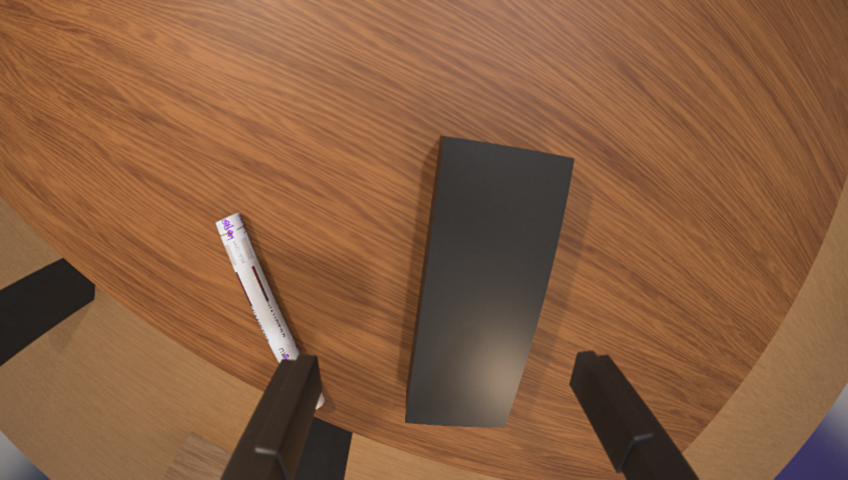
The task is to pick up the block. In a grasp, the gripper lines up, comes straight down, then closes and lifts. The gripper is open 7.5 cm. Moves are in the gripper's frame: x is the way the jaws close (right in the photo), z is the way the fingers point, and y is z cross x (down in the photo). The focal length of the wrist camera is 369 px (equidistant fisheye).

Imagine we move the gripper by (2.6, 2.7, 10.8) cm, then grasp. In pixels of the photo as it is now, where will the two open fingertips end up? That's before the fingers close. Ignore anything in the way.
(412, 298) and (537, 297)

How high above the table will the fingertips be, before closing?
1.0 cm

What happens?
It's held firmly, and lifts cleanly.

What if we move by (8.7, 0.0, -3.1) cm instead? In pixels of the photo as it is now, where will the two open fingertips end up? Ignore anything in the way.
(652, 431) and (802, 379)

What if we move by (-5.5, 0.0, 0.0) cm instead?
(169, 354) and (390, 375)
